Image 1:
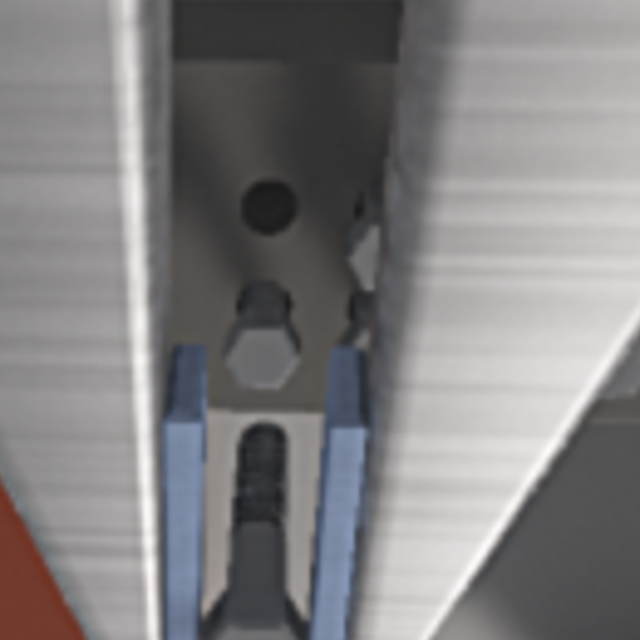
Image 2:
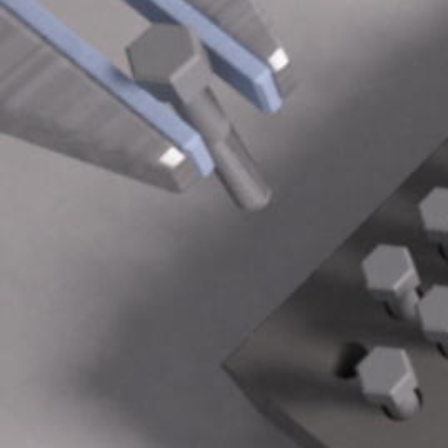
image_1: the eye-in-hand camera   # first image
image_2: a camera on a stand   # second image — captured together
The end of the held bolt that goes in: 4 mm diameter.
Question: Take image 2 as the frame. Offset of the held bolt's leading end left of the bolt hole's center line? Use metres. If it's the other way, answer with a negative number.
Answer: -0.0006
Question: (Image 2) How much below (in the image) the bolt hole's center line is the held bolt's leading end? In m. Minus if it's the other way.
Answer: -0.0004
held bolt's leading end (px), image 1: (264,444)
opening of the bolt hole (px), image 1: (269,207)
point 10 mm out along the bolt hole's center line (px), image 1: (266,251)
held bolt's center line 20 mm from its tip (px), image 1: (255,599)
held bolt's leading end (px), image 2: (252,195)
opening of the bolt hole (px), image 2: (348,360)
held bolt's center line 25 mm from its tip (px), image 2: (170,64)
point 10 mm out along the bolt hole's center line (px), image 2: (329,329)
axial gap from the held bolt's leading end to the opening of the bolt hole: 0.0442 m
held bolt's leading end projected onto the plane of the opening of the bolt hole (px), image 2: (353,357)
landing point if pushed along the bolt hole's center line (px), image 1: (276,210)
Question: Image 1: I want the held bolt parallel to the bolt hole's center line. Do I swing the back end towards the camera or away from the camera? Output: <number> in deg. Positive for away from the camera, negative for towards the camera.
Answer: 0
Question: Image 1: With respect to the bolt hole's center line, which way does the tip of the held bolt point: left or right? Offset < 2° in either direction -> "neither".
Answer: neither
